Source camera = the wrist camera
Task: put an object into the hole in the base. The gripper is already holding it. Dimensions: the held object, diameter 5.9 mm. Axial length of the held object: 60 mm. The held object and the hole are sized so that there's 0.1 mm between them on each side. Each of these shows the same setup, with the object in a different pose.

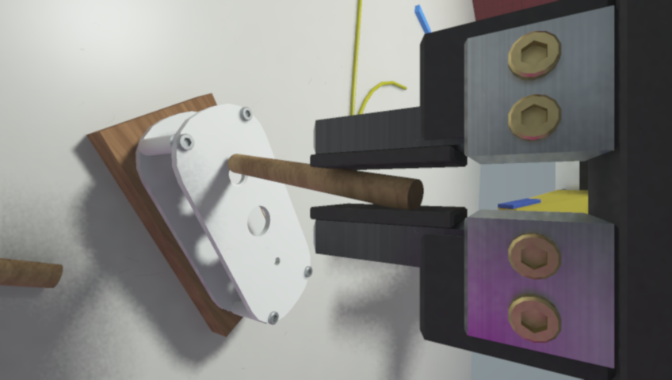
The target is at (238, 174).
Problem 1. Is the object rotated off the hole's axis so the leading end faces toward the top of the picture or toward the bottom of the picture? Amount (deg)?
7° up
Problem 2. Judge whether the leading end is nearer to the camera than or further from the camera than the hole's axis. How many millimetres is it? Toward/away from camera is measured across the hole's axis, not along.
2.1 mm nearer

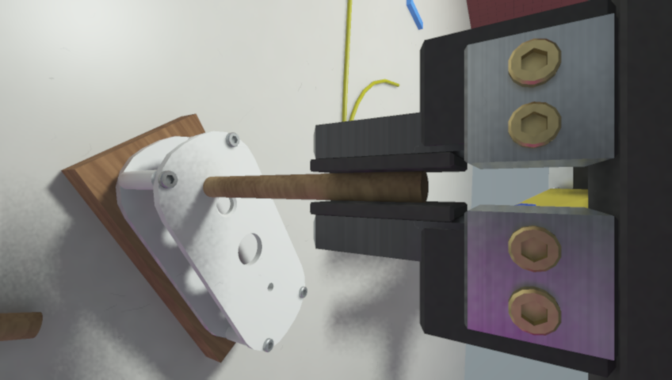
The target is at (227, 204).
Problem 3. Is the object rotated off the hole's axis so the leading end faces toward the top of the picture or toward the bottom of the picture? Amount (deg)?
0°
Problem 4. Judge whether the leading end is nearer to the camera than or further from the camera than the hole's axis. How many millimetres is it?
5.6 mm nearer

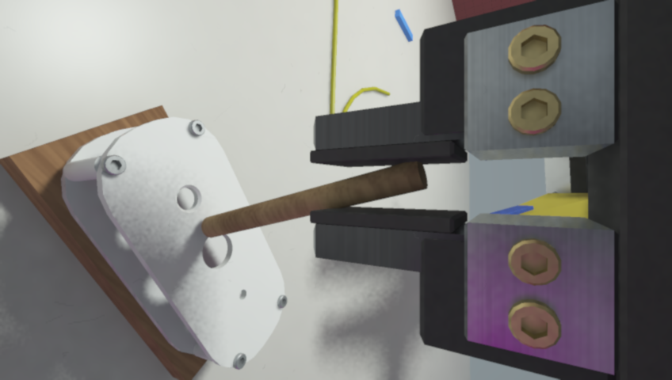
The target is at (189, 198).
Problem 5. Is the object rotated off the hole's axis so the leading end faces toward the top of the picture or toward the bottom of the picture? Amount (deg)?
11° down
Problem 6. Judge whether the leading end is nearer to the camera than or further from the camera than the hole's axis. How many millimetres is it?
5.4 mm further

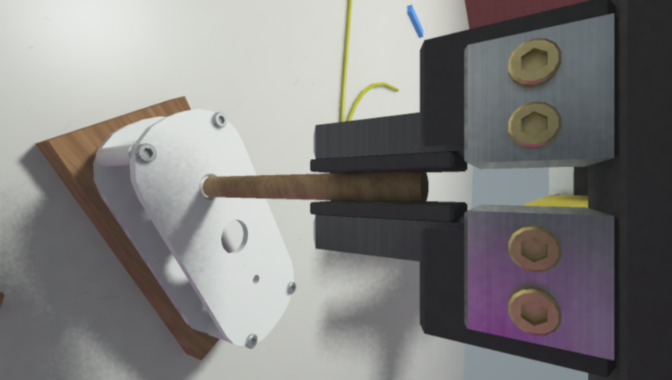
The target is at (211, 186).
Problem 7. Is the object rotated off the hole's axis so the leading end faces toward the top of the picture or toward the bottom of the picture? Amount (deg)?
0°
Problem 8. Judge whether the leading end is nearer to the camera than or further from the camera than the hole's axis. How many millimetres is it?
0.0 mm

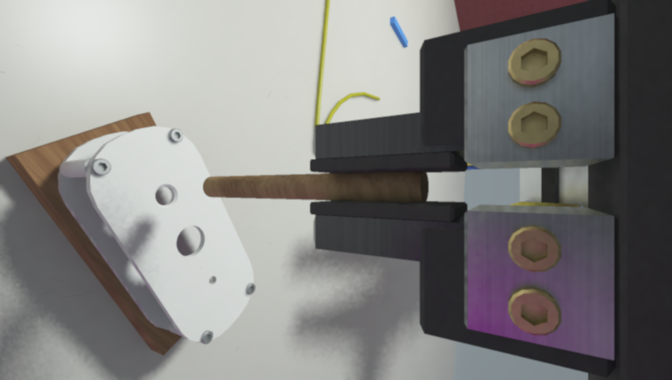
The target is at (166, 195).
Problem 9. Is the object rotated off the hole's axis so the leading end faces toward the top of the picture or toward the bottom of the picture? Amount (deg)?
0°
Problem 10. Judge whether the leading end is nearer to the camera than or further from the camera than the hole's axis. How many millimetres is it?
0.8 mm further

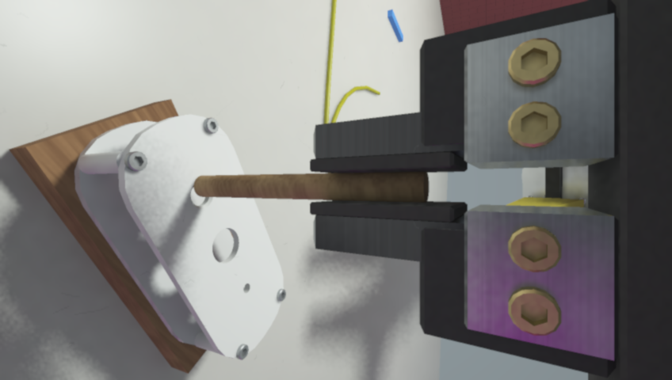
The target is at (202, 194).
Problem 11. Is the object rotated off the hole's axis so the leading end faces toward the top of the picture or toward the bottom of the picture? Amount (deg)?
0°
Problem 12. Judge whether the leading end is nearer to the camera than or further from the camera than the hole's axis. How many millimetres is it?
0.0 mm

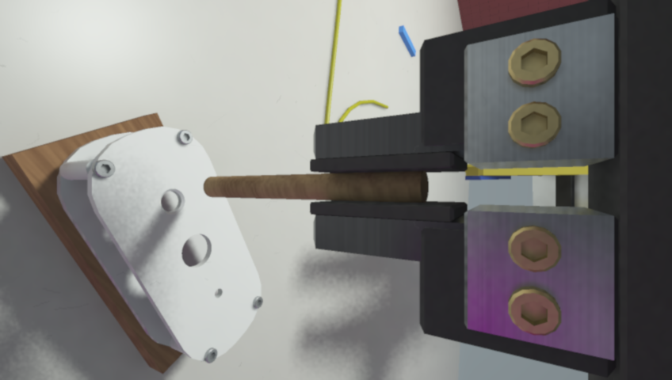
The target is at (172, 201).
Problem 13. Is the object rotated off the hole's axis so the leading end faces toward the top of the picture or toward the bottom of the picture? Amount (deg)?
0°
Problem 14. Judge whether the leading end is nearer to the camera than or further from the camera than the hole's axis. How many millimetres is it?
3.9 mm further

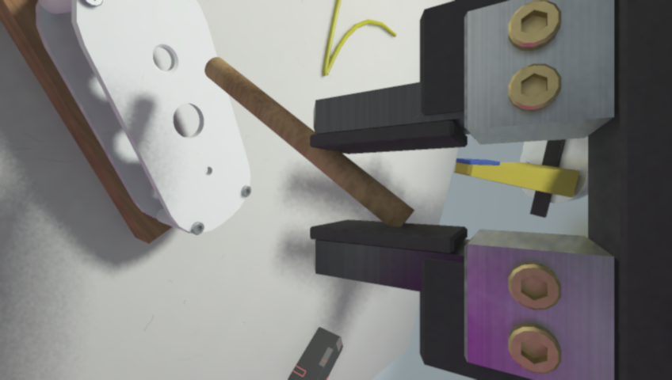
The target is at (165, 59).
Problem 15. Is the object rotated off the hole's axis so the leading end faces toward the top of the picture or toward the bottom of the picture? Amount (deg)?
28° up
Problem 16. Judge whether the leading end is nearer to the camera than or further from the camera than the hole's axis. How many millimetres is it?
1.2 mm further
